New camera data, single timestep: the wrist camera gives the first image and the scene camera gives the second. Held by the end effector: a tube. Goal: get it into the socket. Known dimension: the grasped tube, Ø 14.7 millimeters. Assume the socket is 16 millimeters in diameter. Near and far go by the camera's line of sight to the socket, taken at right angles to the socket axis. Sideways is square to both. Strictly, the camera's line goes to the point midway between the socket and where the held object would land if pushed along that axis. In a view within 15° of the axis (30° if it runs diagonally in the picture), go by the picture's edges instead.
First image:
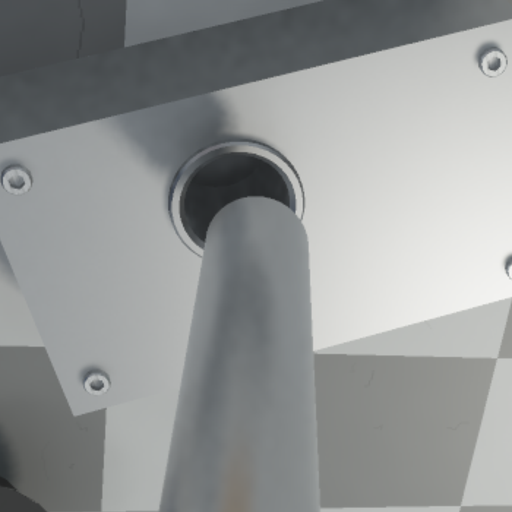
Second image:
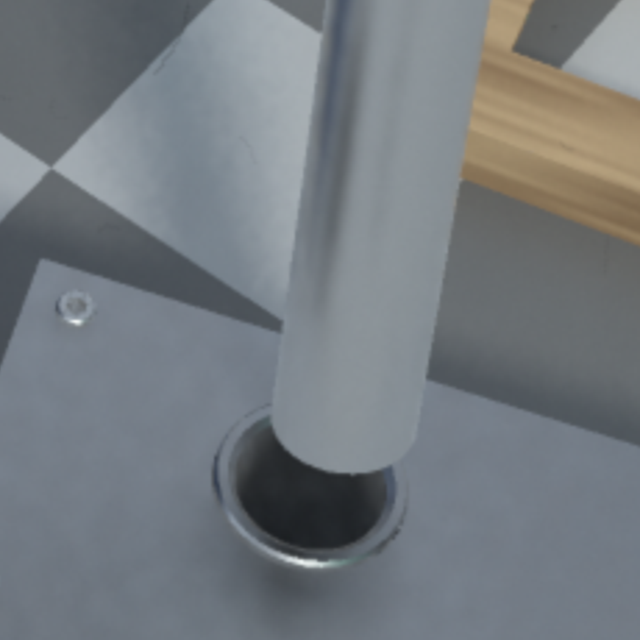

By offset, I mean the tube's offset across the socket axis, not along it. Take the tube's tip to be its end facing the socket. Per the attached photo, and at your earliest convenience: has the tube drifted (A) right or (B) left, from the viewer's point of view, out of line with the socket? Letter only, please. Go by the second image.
A
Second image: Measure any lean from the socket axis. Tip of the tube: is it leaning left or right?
Right.
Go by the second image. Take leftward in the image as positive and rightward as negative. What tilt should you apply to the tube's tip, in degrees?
8°
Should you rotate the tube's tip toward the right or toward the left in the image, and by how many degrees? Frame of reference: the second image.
Toward the left, 8°
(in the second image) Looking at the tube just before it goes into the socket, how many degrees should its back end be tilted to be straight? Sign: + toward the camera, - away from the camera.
+9°
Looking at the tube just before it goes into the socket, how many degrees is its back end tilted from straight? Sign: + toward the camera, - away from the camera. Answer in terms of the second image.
-9°
